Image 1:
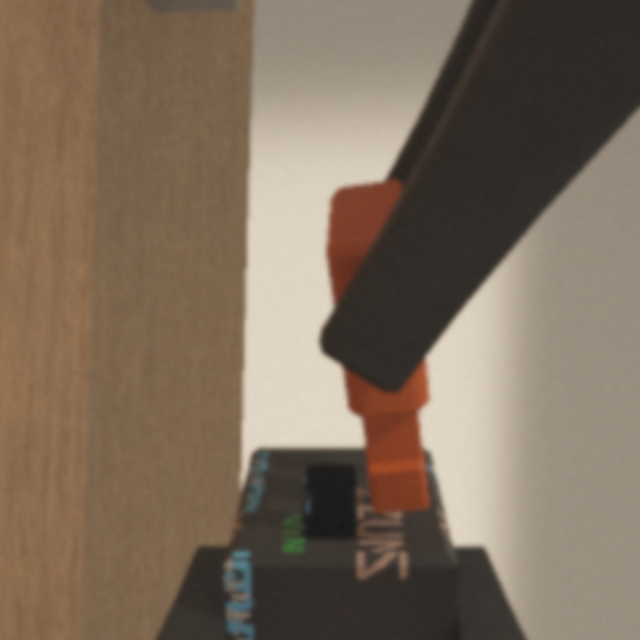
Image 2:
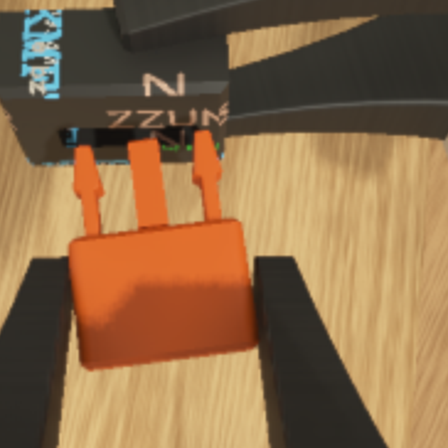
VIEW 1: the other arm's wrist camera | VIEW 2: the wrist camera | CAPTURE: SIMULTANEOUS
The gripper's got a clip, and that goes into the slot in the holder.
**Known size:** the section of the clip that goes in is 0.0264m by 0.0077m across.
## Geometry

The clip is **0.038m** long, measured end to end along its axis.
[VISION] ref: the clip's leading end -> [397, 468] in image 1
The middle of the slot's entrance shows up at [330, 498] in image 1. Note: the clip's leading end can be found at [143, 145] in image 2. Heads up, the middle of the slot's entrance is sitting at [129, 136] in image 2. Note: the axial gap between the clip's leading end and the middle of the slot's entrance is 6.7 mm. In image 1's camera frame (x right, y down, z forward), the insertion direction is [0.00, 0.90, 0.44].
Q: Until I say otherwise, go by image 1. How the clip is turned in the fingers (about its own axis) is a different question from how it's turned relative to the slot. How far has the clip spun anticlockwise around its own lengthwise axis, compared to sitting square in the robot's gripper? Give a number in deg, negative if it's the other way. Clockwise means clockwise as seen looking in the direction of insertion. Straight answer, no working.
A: +1
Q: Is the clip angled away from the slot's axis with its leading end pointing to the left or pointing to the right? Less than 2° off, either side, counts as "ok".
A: right
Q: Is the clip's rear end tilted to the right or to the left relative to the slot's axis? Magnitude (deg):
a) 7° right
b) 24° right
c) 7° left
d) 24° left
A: c
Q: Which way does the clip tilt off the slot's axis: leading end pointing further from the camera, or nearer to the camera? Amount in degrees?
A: further, 7°
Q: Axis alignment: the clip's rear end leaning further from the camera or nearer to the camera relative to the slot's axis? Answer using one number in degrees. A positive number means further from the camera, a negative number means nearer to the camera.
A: -7
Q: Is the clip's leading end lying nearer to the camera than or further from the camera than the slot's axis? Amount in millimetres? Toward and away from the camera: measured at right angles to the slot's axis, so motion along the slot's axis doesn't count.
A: nearer, 3 mm
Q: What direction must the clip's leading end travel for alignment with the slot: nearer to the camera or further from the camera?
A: further
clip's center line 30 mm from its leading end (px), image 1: [375, 273]
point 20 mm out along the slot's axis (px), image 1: [329, 376]
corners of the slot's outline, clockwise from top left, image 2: [56, 128], [200, 125], [200, 144], [63, 147]
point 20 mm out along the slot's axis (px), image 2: [128, 234]
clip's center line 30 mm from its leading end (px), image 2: [164, 311]
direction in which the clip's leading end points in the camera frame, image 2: [-0.13, -0.97, 0.21]
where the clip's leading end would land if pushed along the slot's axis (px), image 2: [143, 112]
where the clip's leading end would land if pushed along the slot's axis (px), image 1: [396, 507]
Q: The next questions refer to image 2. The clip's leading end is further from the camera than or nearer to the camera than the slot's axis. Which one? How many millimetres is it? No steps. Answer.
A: nearer, 10 mm
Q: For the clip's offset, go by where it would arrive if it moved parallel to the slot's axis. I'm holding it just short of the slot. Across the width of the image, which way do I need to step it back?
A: To the left.
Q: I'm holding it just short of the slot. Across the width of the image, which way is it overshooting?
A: To the right.
